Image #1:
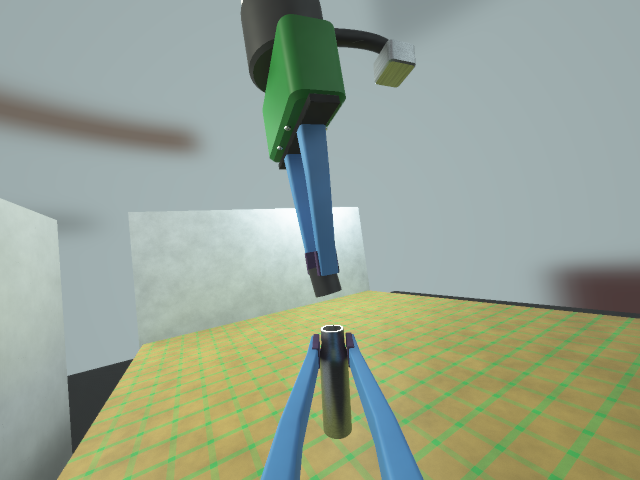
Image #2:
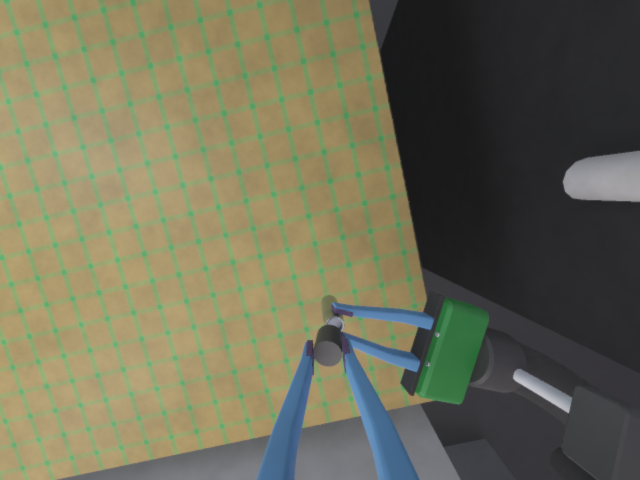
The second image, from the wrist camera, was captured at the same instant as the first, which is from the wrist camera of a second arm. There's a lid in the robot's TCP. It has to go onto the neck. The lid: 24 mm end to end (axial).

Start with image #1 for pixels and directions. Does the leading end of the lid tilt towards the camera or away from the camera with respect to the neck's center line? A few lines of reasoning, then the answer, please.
If it were straight, the lid would be seen about 80° from end-on
It's seen about 85° from end-on
Its rear end leans 85 - 80 = 5° away from the camera, so its leading end points towards the camera
Answer: Towards
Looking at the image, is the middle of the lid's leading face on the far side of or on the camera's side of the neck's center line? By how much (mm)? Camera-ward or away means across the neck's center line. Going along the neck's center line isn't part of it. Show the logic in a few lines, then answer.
Image #1: leading end at [328, 293], neck at [332, 328]
Image #2: leading end at [329, 336], neck at [335, 325]
Let g be the gap along the axis, d the offset away from image #1's camera, and s the offset to the right in image #1
s ≈ -1.1 mm
In image #1 it looks 27.6 mm out along the axis: 0.95 g + 0.31 d = 27.6
In image #2 it looks -6.8 mm across the axis (right is positive): -0.85 d + 0.53 s = -6.8
Solving: g = 26.7 mm, d = 7.3 mm
Answer: 7.3 mm to the far side
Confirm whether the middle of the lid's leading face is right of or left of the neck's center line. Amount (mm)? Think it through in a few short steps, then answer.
Leading end at [328, 293], neck at [332, 328]
Gap along the axis ≈ 26.6 mm
Pushed straight on, it lands at [330, 325]
Its miss has a component of 1.4 px left
Scale that way ≈ 1.22 px/mm
Offset = 1.4 / 1.22 = 1.1 mm
Answer: 1.1 mm left
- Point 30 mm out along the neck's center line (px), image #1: [330, 290]
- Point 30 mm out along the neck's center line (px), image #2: [338, 338]
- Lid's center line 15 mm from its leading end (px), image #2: [328, 347]
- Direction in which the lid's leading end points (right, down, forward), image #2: [0.12, -0.21, 0.97]
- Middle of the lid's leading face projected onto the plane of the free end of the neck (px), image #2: [327, 324]
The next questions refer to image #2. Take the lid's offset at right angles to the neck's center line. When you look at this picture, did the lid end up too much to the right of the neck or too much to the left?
left
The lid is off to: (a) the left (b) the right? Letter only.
a
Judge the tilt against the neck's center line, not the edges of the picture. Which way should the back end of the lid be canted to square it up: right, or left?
It should be canted right.
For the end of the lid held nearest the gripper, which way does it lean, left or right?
left
